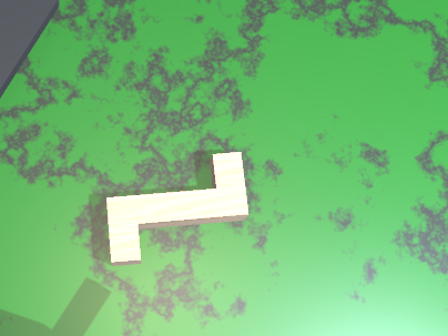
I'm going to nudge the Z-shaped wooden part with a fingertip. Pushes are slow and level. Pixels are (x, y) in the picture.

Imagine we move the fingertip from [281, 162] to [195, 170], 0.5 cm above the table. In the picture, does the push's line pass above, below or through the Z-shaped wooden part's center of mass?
Above it

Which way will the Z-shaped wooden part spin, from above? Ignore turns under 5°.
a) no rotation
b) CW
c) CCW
c
